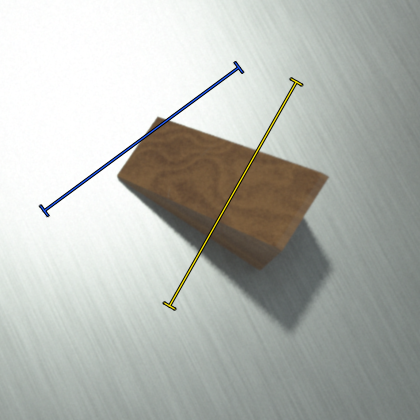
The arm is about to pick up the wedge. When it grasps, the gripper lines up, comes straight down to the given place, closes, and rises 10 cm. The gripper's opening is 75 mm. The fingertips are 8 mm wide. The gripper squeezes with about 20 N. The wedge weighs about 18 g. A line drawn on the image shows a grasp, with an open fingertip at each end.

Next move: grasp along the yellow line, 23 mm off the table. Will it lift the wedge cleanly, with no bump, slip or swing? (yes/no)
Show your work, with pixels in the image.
Open fingertips: (169, 305) and (296, 81)
Way in: clear.
The fingers overlap it by 12 mm from their tips.
Width at the pads: 23 mm
Once gripped, the pads press on it head-on.
Weight: about 18 g
Center of mass: (233, 196), 0 mm horizontally from the middle of where it's gripped
The pads can hold that.
Answer: yes
